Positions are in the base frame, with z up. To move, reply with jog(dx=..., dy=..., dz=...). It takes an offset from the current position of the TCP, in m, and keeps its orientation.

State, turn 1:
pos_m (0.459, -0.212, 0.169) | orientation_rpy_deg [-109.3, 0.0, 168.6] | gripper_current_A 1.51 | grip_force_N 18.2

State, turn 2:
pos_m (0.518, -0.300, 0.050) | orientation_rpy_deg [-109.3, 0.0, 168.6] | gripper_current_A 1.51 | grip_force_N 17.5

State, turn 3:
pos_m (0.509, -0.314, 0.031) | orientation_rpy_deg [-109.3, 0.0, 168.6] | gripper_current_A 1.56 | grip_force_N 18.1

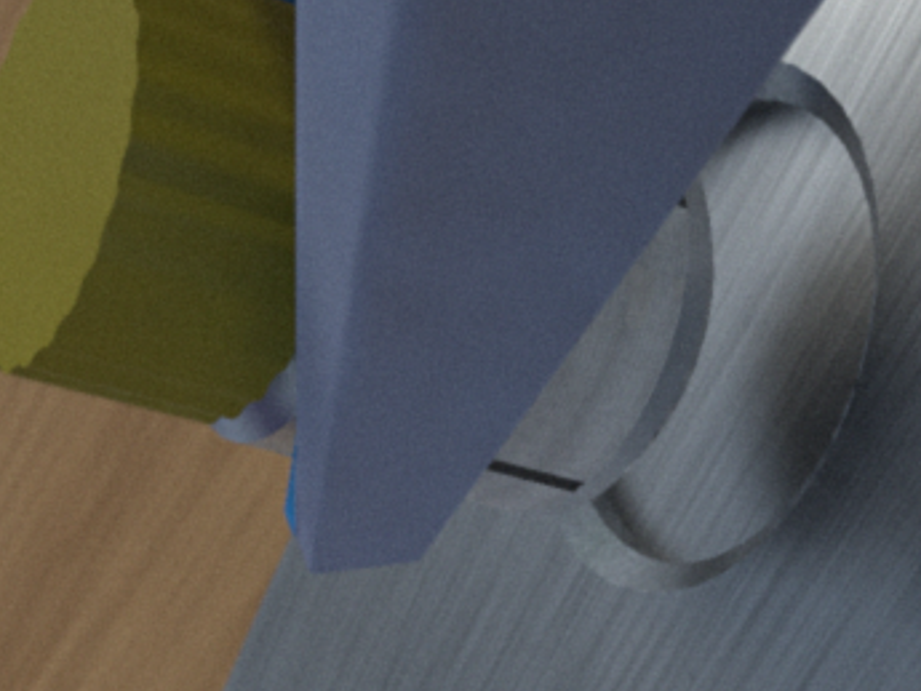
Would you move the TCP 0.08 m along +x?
jog(dx=0.080, dy=0.000, dz=0.000)
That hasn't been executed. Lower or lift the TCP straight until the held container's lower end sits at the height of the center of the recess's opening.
jog(dx=0.000, dy=0.000, dz=-0.006)
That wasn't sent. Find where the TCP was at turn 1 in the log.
(0.459, -0.212, 0.169)
